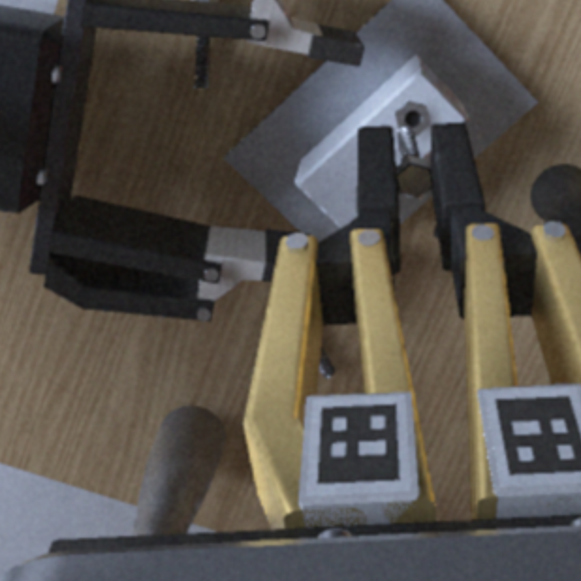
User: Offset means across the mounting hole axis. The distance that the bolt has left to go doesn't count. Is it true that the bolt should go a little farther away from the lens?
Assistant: Yes

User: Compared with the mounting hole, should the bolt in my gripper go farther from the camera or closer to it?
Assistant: It should go farther from the camera.

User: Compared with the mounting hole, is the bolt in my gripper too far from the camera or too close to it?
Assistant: It's too close to the camera.

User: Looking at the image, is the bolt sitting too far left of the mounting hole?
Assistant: Yes

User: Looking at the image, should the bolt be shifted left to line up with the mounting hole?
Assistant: No
